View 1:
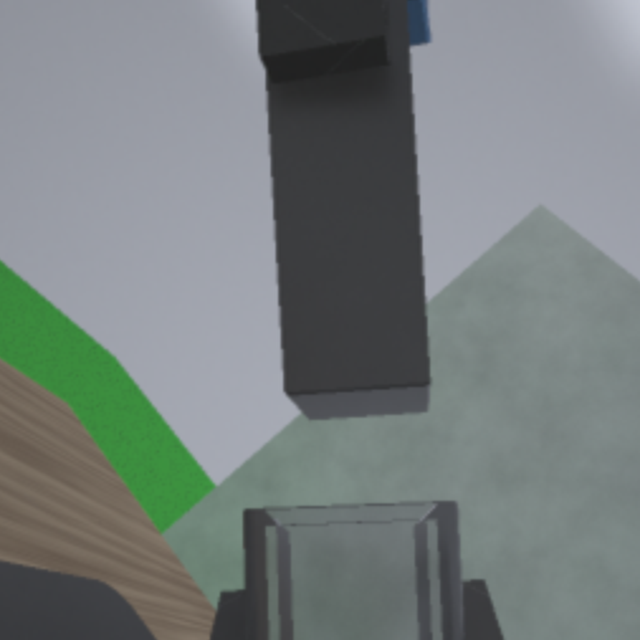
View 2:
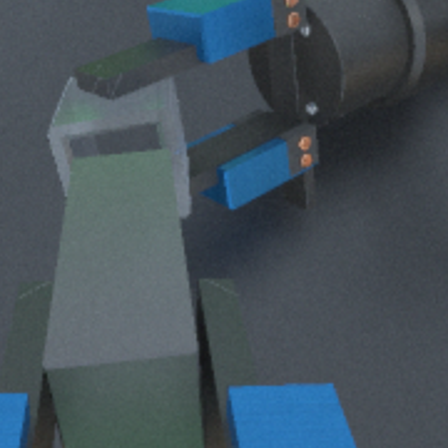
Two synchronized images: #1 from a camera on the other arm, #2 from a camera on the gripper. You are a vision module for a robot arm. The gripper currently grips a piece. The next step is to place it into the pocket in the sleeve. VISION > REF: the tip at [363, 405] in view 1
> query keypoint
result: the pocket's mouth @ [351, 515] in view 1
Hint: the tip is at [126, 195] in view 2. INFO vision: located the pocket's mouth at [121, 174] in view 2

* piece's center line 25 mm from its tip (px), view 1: [356, 289]
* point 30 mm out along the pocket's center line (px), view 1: [346, 379]
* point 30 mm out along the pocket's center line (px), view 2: [115, 218]
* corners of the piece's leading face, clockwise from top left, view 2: [74, 159], [167, 149], [175, 228], [88, 238]
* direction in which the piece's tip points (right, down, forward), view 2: [-0.07, -0.51, 0.86]
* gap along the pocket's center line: 23.2 mm
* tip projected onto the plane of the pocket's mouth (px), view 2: [130, 163]
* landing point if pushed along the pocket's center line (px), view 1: [367, 512]
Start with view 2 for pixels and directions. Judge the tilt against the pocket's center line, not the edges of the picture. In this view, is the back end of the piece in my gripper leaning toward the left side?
No
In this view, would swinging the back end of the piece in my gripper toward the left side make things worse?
No
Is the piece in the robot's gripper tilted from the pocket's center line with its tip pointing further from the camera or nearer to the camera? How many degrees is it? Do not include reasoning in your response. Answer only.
0°
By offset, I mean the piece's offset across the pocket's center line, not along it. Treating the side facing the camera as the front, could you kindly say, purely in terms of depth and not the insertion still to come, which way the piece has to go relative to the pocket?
Toward the back
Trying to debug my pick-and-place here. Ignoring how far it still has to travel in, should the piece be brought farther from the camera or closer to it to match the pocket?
Farther
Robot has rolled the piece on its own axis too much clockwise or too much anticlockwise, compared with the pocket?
clockwise
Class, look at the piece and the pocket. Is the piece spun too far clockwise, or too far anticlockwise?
clockwise
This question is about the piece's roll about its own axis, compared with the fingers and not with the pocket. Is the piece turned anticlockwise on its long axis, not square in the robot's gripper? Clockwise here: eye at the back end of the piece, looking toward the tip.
yes
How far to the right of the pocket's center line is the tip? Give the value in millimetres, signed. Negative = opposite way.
2.5
